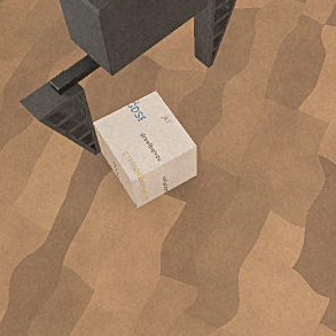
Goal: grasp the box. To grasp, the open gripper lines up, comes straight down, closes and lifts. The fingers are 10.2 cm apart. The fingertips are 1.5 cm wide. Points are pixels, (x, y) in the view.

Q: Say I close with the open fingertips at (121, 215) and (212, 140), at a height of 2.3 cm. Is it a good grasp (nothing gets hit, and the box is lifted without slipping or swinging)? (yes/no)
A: yes
